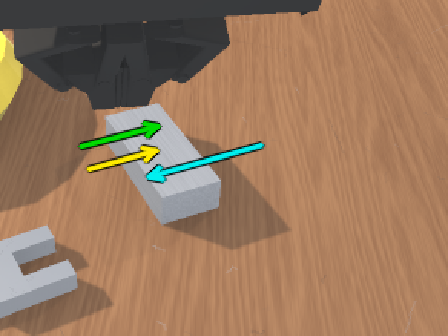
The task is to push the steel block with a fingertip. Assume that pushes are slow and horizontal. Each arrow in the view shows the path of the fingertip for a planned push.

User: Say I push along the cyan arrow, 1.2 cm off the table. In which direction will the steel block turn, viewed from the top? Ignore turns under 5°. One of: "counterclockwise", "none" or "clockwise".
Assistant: clockwise
